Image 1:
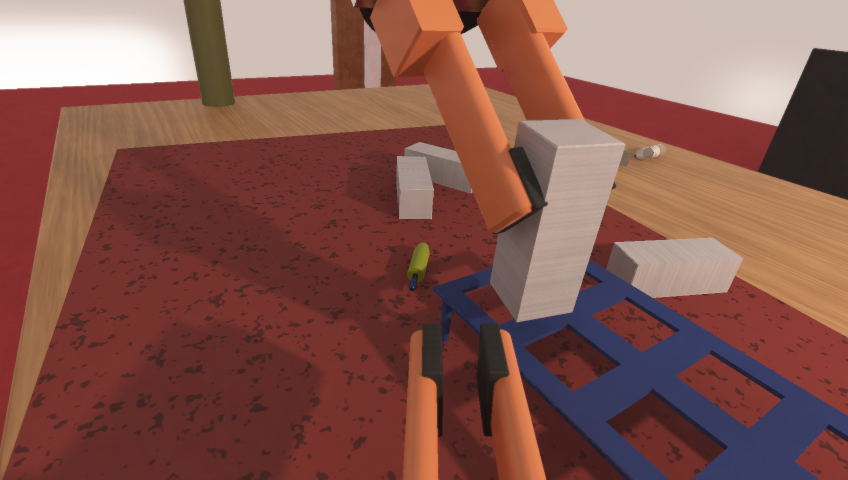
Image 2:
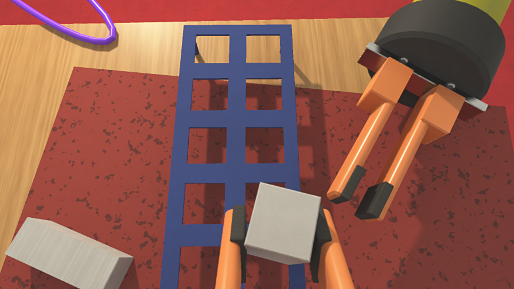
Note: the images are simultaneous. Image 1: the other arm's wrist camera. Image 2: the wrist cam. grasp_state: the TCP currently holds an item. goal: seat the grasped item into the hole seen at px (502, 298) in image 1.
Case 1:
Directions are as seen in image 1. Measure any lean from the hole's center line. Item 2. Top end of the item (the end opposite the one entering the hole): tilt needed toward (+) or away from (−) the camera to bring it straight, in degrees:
-2.4°

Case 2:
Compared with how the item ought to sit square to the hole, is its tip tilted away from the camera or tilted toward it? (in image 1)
Away from the camera

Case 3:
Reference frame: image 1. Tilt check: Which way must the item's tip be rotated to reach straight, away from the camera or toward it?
The tip must be rotated 2.4° toward the camera.

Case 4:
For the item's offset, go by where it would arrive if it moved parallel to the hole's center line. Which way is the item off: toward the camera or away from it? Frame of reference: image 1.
Toward the camera, 15 mm.

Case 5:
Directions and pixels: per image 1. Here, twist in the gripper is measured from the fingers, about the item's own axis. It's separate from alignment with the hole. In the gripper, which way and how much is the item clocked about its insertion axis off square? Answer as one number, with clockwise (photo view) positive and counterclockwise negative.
14.5°

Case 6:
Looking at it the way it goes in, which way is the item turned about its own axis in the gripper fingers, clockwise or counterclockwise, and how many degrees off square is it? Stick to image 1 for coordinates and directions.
14.5° clockwise

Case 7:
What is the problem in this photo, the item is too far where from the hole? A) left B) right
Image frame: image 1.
B

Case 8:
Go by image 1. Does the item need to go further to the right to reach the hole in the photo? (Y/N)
N

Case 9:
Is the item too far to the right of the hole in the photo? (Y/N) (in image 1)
Y

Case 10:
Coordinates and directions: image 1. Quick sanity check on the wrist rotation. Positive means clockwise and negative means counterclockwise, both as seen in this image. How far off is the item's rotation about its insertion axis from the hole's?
14.5°

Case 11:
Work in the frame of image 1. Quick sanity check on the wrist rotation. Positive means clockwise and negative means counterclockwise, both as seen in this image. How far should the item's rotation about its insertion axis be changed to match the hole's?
-14.5°

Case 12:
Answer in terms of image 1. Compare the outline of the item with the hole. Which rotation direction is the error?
Clockwise
